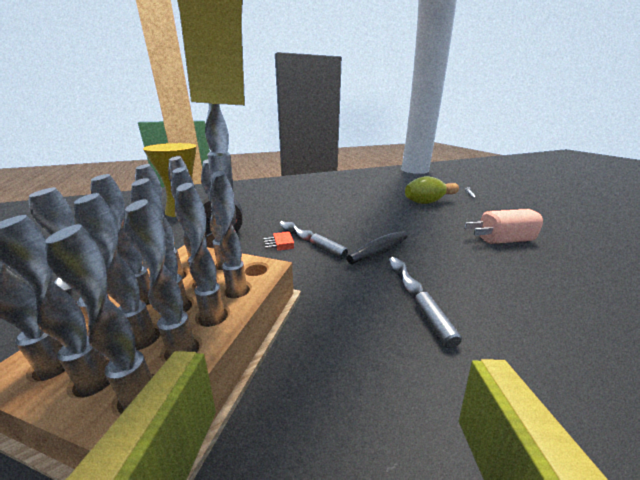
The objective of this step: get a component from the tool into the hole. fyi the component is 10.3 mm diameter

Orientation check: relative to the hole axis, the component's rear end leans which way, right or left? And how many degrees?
3 deg right
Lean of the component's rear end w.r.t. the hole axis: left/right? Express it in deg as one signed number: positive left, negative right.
-3
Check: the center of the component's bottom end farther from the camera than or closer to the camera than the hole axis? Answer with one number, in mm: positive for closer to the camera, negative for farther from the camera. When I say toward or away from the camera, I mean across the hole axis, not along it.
0
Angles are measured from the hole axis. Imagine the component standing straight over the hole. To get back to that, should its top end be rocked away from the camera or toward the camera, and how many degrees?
Toward the camera, 2 degrees.
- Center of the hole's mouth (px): (255, 268)
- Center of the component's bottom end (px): (226, 224)
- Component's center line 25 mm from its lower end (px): (221, 176)
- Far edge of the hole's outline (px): (254, 263)
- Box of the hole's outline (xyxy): [244, 262, 267, 274]
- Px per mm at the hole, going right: 1.8
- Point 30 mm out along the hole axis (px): (250, 221)
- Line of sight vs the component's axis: 69 deg
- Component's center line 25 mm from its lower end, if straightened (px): (218, 176)
